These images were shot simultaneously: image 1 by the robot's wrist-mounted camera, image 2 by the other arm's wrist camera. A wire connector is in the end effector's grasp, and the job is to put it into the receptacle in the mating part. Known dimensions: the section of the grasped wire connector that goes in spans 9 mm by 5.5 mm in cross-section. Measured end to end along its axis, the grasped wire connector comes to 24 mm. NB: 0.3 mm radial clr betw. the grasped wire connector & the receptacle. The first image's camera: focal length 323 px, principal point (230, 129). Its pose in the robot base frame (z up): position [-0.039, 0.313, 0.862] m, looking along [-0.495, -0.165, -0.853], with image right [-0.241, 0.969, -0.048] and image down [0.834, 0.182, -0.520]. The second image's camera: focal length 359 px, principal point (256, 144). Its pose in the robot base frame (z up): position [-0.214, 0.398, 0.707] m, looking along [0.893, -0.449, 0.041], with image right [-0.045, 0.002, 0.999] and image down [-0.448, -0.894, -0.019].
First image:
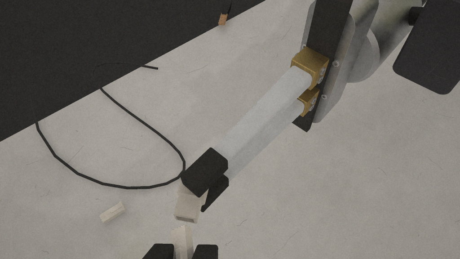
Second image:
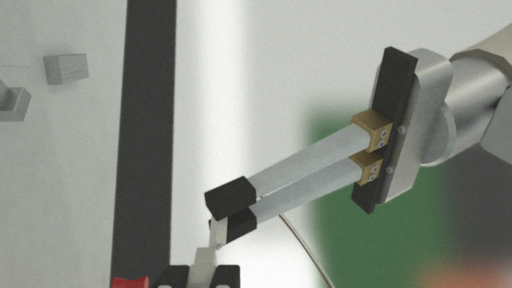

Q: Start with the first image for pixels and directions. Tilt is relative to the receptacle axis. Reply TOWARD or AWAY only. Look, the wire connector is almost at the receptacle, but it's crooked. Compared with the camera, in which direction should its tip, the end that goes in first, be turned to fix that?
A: TOWARD
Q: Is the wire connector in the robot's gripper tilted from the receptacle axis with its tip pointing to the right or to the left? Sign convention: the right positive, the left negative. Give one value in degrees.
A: -20.3
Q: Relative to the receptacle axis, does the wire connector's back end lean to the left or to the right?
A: right
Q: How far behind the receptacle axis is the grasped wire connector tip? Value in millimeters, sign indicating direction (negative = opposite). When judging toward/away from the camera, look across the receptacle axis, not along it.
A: -4.2
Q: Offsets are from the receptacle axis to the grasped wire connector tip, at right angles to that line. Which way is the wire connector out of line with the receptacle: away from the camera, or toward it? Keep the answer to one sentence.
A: It is out of line toward the camera.
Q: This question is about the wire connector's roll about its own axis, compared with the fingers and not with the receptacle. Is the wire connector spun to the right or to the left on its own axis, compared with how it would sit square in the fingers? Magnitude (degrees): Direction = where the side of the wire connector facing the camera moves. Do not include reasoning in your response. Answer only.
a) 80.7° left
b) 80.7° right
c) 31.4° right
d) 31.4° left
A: d
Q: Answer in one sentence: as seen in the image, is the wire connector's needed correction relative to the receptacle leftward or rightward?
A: Its needed correction is rightward.
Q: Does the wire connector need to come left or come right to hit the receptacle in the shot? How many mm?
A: Right, 0.8 mm
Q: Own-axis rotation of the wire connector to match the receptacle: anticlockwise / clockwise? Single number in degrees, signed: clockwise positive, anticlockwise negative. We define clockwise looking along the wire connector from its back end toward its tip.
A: 31.5
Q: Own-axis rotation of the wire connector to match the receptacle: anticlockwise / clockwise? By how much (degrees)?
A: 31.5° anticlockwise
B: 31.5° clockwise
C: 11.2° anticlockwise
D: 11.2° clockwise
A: B
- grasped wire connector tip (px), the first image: (181, 228)
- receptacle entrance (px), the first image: (185, 219)
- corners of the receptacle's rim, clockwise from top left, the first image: (175, 215), (193, 219), (194, 222), (177, 219)
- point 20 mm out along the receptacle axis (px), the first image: (174, 257)
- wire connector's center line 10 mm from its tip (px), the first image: (182, 247)
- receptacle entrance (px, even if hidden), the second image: (207, 256)
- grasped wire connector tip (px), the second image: (217, 246)
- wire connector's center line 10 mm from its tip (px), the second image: (218, 228)
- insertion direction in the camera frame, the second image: [-0.01, 0.49, -0.87]
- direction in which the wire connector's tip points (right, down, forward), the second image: [0.00, 0.77, -0.64]
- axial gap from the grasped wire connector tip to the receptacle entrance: 6.1 mm
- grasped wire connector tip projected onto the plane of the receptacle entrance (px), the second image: (215, 255)
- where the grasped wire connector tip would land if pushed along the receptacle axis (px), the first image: (184, 216)
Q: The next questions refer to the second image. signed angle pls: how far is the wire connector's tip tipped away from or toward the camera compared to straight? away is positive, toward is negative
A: +20.5°
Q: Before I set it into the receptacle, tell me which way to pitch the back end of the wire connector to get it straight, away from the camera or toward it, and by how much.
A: Away from the camera by 20.5°
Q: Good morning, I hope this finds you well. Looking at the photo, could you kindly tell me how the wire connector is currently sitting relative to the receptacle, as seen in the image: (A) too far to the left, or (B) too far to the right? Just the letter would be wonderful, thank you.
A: B
